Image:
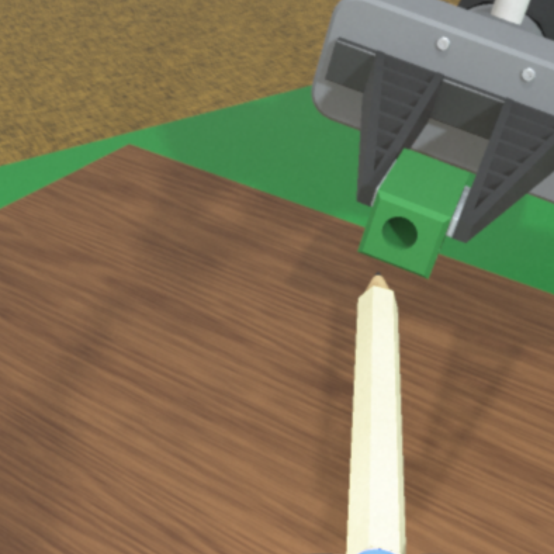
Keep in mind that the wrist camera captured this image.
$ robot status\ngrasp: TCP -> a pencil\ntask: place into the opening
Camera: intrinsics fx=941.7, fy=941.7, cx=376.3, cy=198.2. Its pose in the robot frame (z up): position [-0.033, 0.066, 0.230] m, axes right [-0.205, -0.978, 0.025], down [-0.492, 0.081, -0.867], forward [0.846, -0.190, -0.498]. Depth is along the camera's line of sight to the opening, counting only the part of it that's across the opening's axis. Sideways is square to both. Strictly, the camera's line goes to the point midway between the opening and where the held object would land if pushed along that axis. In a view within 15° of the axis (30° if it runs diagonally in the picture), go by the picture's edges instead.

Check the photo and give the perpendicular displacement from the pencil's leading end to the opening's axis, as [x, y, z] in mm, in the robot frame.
[0.0, 0.6, -1.8]

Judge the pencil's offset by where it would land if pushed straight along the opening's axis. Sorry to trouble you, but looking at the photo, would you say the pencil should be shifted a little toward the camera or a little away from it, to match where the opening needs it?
away

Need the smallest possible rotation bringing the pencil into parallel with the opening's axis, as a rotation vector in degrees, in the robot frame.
[-2, 0, -13]

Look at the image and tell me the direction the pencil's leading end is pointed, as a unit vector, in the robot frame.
[0.97, -0.21, -0.13]
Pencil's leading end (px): (378, 273)
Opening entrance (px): (399, 233)
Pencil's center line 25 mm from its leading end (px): (377, 325)
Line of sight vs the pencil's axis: 27°
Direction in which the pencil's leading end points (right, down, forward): [0.00, -0.38, 0.93]

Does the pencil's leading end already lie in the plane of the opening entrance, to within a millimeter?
No
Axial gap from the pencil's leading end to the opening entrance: 28 mm
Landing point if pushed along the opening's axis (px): (402, 227)
